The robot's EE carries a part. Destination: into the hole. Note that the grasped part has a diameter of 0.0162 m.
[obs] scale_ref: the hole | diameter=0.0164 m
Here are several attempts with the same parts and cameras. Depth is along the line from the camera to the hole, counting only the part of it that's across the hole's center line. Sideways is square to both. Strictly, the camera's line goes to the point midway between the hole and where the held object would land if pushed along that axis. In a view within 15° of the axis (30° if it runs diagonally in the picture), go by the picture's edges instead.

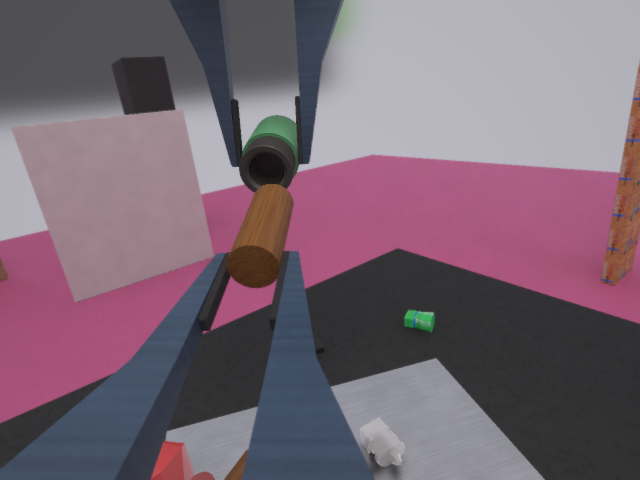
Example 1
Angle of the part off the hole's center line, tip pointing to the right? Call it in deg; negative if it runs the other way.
0
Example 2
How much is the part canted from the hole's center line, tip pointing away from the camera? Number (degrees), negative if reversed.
0
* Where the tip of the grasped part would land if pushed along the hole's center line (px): [281, 177]

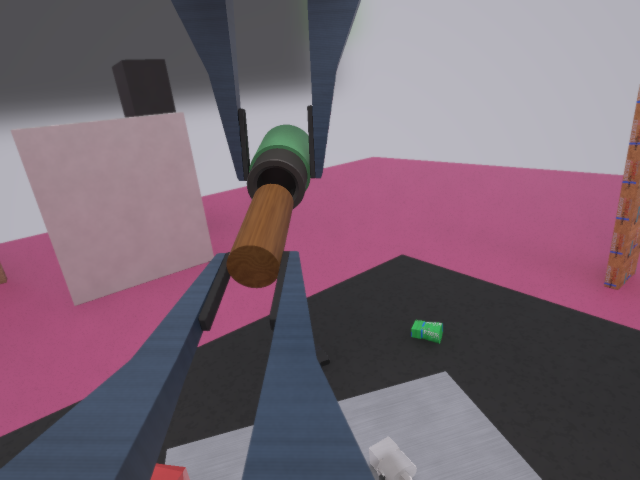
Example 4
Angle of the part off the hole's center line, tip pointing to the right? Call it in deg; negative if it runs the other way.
0
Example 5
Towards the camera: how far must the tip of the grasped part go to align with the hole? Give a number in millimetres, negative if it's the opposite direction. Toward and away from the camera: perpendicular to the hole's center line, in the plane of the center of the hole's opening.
2
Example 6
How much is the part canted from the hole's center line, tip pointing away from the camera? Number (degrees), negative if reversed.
0
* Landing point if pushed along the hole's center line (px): [276, 192]

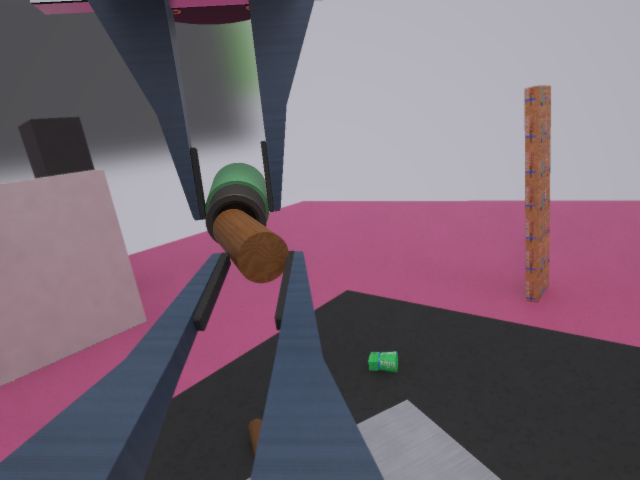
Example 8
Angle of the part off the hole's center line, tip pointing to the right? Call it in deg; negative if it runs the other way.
-13
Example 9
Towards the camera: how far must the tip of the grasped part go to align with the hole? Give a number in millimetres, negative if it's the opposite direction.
2
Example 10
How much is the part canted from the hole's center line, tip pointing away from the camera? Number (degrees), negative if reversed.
13
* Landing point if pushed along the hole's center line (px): [233, 226]

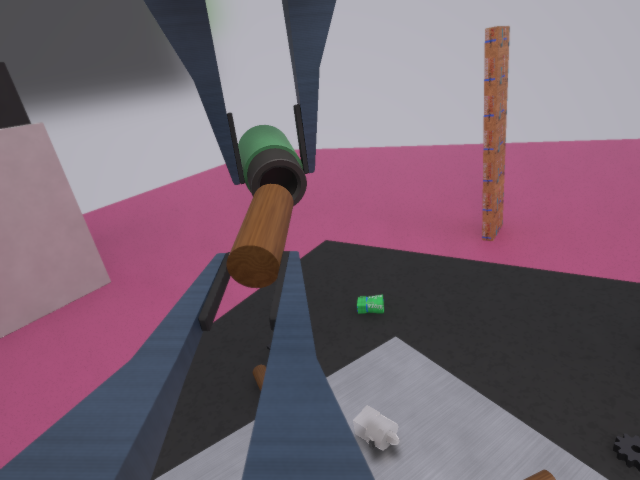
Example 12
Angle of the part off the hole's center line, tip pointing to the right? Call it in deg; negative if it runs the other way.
17
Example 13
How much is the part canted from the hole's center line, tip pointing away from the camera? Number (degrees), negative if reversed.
6
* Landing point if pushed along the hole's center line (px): [268, 188]

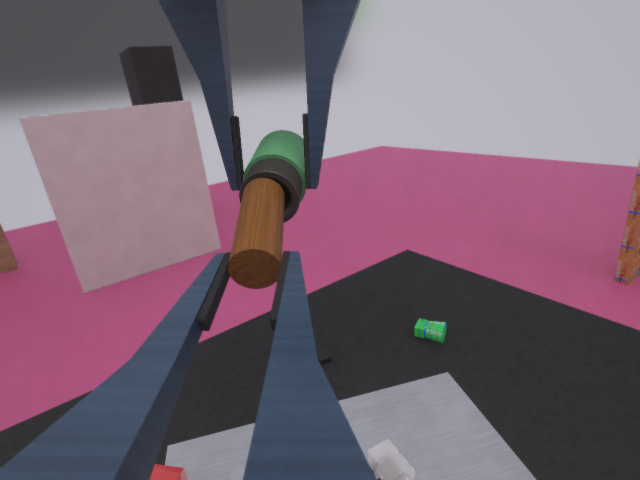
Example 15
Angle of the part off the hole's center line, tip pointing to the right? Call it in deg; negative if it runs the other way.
-7
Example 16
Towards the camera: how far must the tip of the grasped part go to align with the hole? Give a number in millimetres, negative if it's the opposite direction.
-2
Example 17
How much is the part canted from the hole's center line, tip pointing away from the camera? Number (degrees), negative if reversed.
-1
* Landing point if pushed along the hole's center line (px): [265, 193]

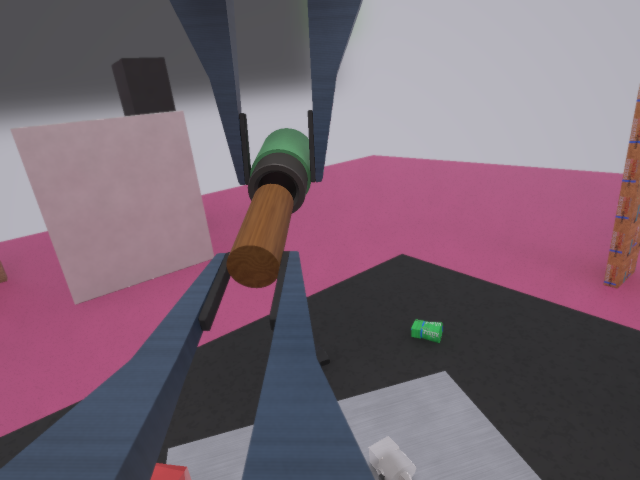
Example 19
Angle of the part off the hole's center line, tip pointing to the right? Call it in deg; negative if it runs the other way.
0
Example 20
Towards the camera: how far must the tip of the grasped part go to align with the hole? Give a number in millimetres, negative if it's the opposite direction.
0
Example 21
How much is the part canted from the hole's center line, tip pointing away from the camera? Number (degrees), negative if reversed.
0
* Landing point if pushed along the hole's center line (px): [276, 191]

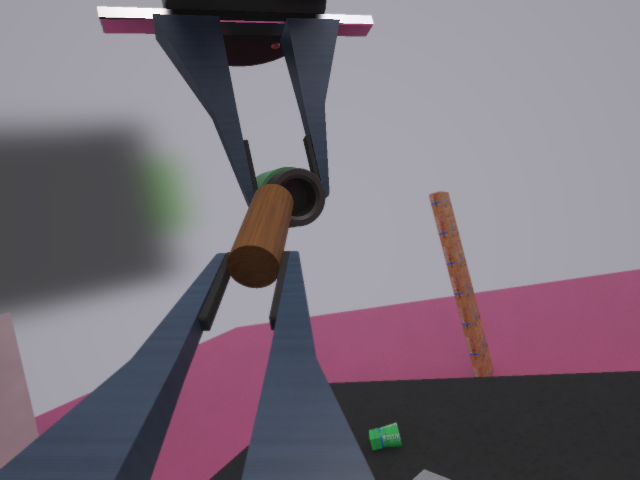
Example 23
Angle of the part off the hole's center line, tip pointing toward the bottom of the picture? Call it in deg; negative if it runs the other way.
-27
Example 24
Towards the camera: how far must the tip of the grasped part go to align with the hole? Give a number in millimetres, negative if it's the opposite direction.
-12
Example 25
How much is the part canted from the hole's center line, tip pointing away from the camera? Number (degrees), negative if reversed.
23
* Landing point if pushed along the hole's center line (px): [270, 202]

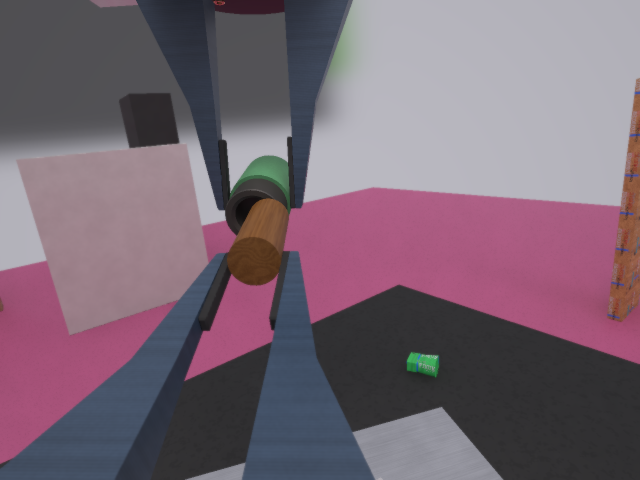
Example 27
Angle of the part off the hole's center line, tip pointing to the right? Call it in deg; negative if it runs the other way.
0
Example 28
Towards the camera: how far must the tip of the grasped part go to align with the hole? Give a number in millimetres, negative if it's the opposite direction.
-3
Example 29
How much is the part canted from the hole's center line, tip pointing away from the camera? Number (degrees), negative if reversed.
8
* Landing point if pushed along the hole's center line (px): [269, 215]
